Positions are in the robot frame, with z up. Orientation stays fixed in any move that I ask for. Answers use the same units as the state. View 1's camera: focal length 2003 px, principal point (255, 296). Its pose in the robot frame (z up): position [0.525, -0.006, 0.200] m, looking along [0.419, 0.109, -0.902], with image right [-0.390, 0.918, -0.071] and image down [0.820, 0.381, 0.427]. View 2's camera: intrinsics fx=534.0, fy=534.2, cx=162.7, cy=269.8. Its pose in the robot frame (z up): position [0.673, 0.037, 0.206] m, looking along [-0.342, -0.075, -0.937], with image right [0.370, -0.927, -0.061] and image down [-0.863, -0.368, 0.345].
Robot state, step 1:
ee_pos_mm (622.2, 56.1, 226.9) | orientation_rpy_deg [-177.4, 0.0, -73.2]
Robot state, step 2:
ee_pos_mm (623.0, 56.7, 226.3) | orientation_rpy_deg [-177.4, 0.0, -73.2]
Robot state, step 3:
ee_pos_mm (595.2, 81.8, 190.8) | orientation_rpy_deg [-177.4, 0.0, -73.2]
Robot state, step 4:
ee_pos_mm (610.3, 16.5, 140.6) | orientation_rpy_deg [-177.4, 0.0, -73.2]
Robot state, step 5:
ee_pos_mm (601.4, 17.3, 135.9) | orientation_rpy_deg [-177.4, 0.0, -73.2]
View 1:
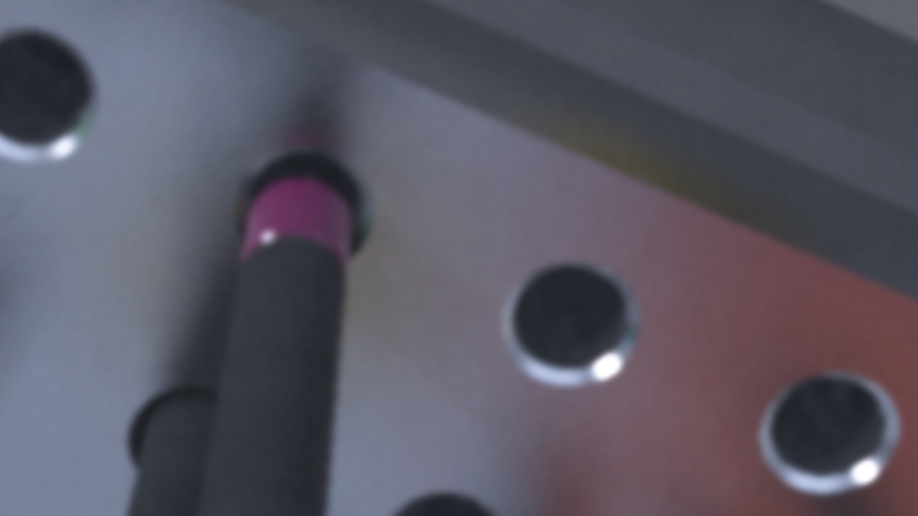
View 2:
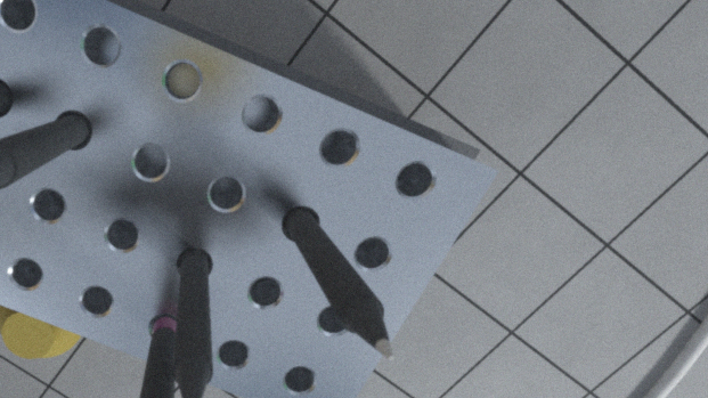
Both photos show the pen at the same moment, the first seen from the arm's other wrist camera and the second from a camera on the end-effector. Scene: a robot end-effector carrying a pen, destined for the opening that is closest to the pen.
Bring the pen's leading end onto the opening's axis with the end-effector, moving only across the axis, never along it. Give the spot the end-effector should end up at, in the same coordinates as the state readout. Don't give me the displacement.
(600.8, 17.3, 135.9)
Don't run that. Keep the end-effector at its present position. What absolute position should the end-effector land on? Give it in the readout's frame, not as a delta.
(601.4, 17.3, 135.9)
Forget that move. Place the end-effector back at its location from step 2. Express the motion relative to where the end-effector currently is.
(21.6, 39.4, 90.4)
